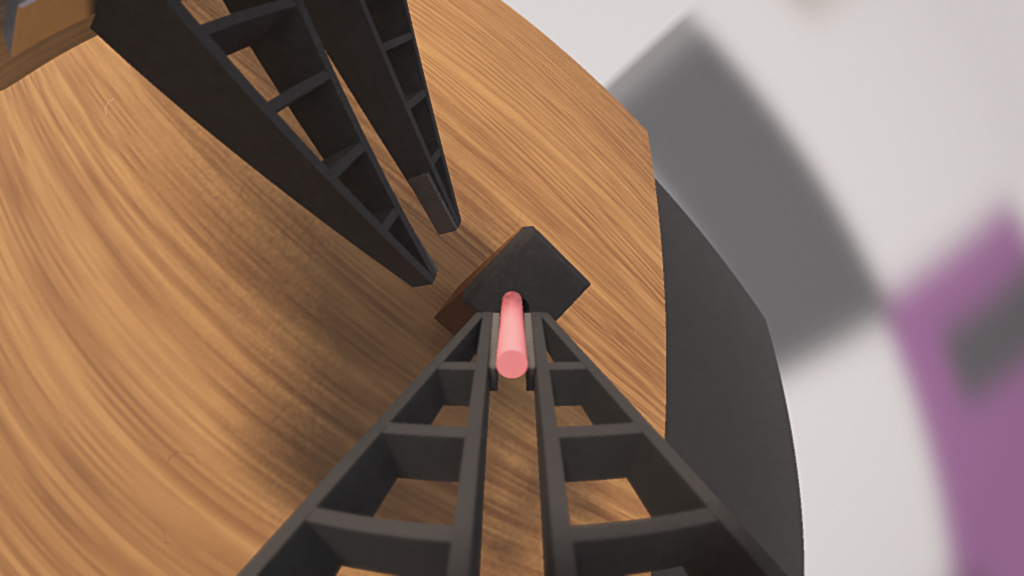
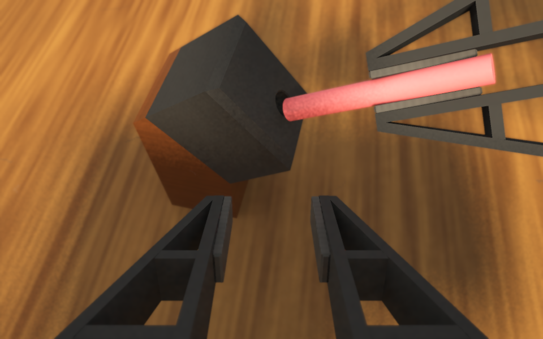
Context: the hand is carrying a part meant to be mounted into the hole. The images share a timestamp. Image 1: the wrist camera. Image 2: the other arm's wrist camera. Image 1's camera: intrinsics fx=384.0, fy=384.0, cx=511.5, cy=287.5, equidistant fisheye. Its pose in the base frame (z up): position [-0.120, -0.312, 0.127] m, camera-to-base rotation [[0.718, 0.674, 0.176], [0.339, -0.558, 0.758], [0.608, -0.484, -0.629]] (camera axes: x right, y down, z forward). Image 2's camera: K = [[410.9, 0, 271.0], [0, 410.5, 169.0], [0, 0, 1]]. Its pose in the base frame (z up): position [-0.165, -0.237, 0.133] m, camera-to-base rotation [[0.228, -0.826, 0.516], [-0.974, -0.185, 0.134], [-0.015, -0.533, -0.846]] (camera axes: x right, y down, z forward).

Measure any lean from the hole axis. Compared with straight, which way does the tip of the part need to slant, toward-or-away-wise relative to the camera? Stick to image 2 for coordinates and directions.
Away from the camera
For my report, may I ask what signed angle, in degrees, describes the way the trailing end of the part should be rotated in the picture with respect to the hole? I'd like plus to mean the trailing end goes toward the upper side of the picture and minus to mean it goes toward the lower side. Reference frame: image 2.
+6°
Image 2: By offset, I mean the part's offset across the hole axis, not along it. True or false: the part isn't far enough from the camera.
True
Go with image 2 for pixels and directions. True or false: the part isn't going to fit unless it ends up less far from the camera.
False
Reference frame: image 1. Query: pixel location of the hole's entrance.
[518, 309]
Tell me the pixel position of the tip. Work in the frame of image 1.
[512, 300]
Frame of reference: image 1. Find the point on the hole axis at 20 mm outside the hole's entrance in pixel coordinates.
[526, 324]
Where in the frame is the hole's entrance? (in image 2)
[284, 103]
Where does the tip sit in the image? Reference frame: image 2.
[288, 109]
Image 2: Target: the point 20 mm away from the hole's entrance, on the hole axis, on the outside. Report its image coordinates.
[349, 80]
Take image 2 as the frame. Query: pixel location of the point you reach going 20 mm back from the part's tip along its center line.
[362, 95]
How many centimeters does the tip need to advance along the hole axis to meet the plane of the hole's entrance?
0.31 cm
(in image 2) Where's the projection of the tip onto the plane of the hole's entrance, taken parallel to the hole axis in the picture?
[279, 112]
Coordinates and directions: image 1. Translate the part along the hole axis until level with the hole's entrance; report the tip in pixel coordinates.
[511, 298]
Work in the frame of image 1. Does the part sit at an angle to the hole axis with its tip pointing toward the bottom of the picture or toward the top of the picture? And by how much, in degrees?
4 degrees up
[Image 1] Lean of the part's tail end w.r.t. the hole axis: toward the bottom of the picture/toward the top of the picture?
down
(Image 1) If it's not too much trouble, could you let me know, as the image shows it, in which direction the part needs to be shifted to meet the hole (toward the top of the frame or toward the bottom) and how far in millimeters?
Toward the bottom of the frame, 3.3 mm
